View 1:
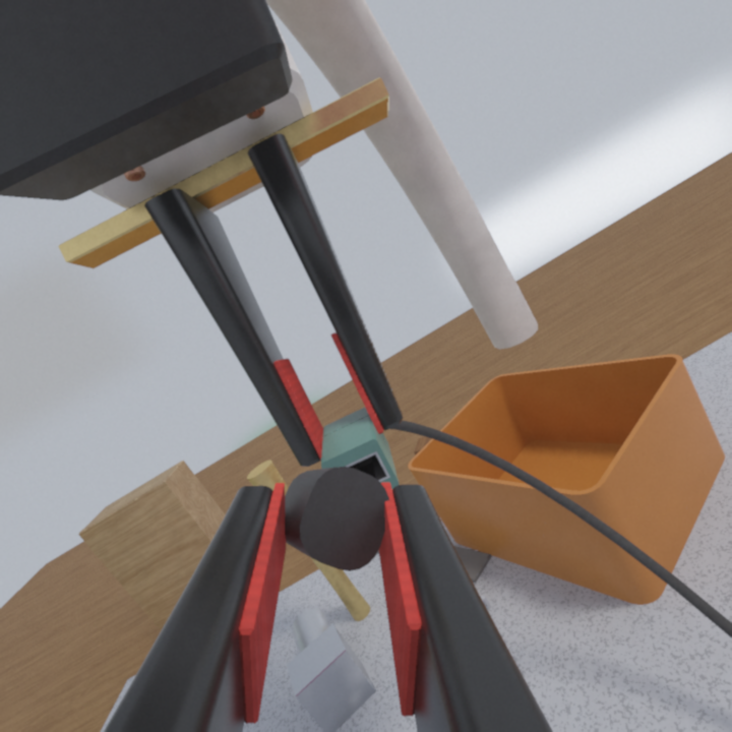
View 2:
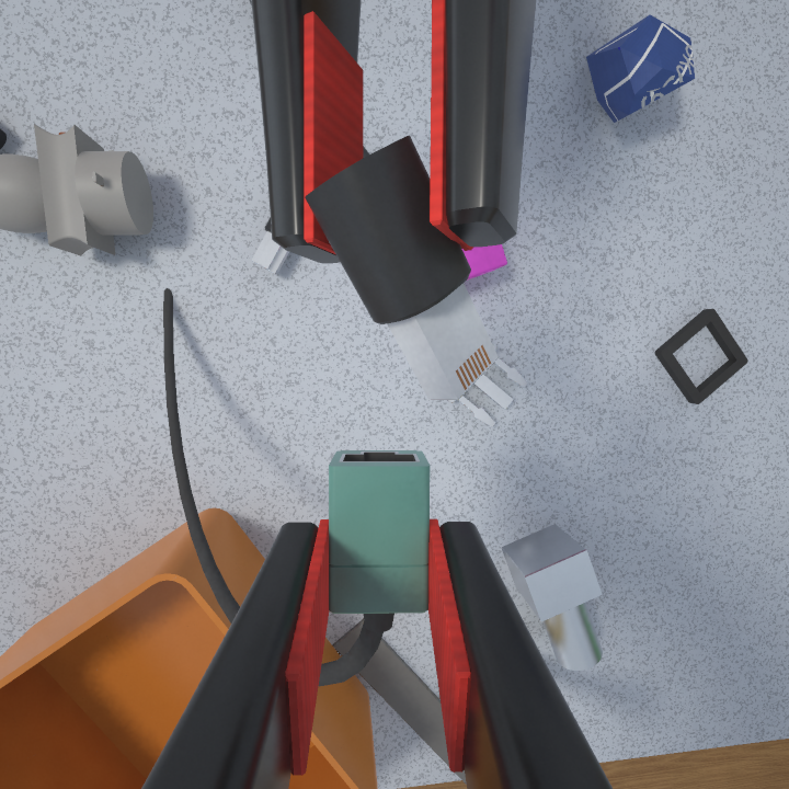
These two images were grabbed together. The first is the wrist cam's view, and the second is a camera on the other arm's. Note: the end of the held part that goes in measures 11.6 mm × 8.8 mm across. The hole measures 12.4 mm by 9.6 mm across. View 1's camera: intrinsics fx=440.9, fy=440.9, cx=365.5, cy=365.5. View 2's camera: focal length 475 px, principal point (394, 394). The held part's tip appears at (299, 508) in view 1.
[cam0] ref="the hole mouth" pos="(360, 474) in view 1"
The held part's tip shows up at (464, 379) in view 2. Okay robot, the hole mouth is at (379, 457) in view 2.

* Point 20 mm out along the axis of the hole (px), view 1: (365, 520)
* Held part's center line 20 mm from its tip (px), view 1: (322, 512)
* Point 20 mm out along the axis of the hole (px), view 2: (380, 344)
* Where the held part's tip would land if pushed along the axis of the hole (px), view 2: (463, 464)
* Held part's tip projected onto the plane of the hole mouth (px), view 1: (303, 477)
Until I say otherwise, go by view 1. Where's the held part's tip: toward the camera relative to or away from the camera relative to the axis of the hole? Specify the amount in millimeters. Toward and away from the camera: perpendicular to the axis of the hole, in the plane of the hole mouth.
0.6 mm away
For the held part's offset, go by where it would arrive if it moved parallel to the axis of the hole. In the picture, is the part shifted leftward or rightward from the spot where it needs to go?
It's shifted leftward.
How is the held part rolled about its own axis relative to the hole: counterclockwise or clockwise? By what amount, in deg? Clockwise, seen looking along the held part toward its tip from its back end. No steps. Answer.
37° counterclockwise
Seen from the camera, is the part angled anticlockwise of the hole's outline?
Yes
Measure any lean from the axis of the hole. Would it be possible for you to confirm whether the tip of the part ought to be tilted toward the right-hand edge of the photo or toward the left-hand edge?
It ought to be tilted toward the right-hand edge.
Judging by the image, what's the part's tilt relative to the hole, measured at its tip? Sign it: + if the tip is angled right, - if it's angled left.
-17°
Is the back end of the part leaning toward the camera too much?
Yes
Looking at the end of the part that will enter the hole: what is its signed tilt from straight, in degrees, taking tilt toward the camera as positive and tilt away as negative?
-31°
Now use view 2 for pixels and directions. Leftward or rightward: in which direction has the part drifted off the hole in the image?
Rightward
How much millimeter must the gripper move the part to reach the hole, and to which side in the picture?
14.2 mm to the left
